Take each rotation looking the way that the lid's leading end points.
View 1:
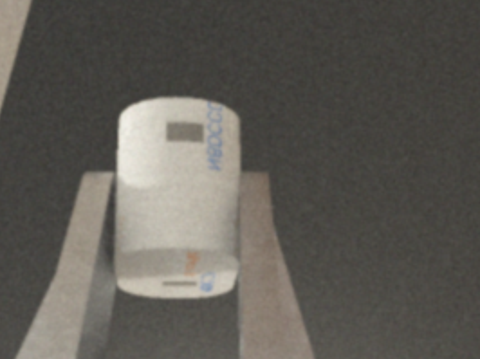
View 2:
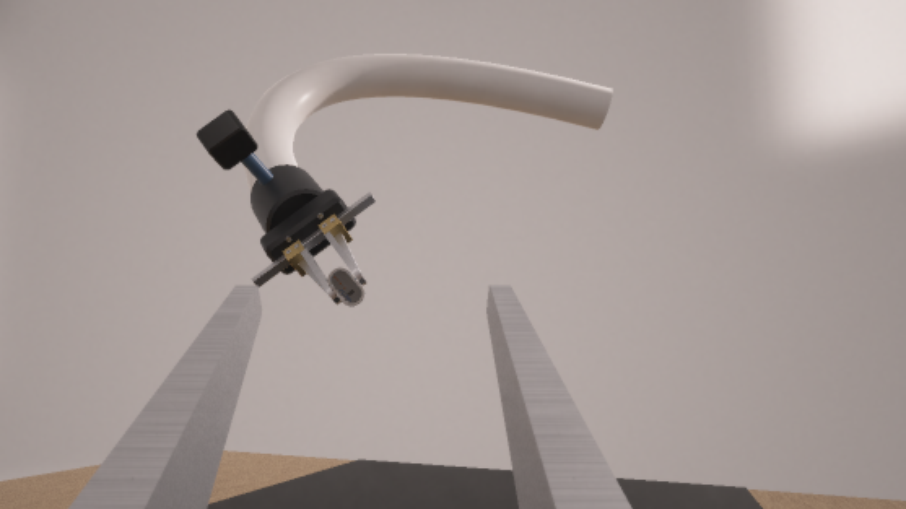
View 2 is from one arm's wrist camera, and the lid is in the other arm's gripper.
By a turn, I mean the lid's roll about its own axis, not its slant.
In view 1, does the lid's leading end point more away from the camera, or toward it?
Away

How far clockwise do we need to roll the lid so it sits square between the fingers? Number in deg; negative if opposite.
-4

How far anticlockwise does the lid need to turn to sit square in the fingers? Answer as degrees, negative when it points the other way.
4
